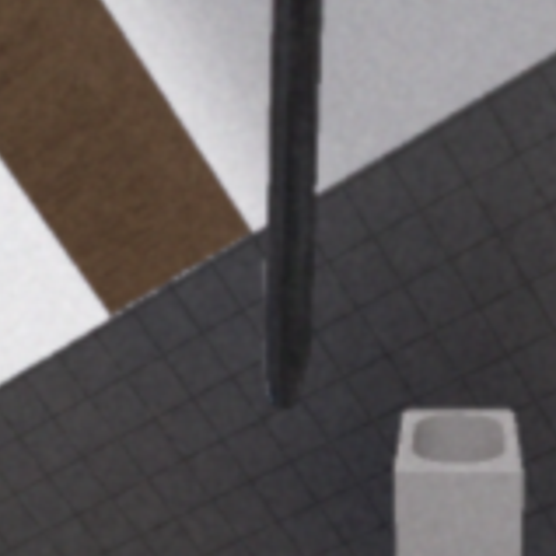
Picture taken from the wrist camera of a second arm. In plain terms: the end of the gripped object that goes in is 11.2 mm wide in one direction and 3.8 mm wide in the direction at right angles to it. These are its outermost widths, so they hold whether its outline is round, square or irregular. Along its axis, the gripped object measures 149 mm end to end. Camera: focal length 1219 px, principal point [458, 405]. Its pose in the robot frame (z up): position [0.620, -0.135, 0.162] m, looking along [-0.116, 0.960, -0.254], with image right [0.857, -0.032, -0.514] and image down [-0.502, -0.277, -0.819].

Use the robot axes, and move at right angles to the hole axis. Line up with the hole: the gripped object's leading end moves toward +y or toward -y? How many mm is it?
1.0 mm -y
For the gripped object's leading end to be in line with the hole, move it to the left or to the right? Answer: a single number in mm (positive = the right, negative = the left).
16.9
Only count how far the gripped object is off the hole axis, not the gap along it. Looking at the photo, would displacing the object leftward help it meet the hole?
No
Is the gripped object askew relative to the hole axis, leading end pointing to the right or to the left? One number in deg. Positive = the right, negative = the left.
-4
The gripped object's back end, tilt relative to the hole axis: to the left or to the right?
Right
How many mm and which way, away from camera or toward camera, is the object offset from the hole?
1.7 mm away from the camera.
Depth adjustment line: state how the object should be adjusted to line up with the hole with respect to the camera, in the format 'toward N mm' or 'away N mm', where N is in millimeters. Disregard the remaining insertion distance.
toward 1.7 mm
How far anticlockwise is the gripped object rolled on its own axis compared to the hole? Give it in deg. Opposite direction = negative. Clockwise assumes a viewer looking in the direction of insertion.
0
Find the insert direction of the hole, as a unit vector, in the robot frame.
[-0.51, 0.00, -0.86]
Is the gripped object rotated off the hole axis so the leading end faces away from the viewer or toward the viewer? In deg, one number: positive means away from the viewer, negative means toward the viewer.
0
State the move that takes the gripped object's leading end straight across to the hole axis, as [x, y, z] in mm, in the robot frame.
[14.6, -1.0, -8.7]
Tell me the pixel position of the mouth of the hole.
[458, 436]
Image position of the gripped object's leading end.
[286, 399]
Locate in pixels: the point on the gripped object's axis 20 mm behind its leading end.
[292, 195]
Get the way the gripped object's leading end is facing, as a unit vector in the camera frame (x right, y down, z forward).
[-0.07, 0.96, 0.28]
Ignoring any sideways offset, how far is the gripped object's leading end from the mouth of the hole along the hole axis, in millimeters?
3.7 mm
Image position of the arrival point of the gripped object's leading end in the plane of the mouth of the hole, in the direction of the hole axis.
[288, 435]
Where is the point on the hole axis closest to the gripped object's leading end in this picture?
[458, 400]
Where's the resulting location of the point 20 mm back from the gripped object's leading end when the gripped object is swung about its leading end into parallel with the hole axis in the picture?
[278, 195]
